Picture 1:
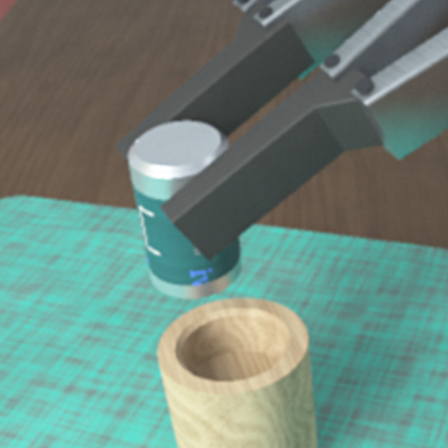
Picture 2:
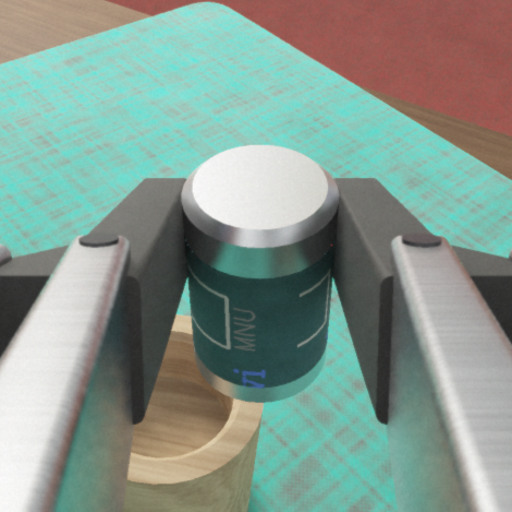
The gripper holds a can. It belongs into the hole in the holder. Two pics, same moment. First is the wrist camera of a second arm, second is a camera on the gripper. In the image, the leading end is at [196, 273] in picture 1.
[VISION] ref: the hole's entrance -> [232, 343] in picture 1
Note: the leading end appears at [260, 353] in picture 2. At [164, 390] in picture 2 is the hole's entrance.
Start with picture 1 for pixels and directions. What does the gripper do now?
Swing the can's upper end 4.9° away from the viewer, pivoting on its leading end. Move the can 7 mm to the right and 18 mm toward the viewer. Then guide it straight in.
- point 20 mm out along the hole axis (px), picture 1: [223, 285]
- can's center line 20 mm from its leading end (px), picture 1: [188, 217]
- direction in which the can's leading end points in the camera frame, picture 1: [0.05, 0.76, 0.64]
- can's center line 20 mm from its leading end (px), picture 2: [260, 284]
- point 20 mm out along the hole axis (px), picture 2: [164, 329]
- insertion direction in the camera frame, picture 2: [-0.09, 0.76, 0.65]
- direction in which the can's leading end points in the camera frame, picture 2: [0.00, 0.77, 0.64]
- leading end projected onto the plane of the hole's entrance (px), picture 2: [255, 392]
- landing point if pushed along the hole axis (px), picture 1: [202, 309]
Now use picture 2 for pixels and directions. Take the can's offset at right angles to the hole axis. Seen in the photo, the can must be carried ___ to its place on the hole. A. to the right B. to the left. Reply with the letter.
B
